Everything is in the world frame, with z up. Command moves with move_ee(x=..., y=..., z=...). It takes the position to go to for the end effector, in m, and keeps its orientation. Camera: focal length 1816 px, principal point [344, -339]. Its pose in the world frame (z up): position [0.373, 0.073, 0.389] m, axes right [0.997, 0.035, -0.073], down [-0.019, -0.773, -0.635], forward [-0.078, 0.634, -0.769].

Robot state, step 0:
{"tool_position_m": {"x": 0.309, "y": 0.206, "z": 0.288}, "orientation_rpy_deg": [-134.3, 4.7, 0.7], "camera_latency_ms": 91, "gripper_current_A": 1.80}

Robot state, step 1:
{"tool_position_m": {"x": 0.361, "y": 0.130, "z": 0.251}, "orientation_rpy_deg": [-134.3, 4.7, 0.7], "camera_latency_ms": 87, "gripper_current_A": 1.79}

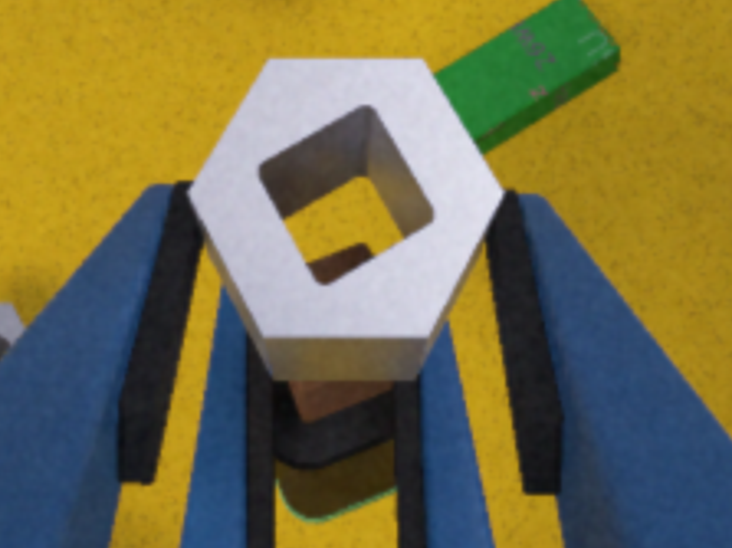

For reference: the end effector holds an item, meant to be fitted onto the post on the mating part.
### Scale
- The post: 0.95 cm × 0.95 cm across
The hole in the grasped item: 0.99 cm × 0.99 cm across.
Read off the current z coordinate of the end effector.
0.251 m

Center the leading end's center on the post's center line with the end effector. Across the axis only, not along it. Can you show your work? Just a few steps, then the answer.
Now at {"x": 0.361, "y": 0.130, "z": 0.251}
Move by {"x": -0.001, "y": -0.004, "z": -0.001}
x: 0.361 - 0.001 = 0.360
y: 0.130 - 0.004 = 0.126
z: 0.251 - 0.001 = 0.250
=> move_ee(x=0.360, y=0.126, z=0.250)

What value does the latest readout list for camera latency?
87 ms
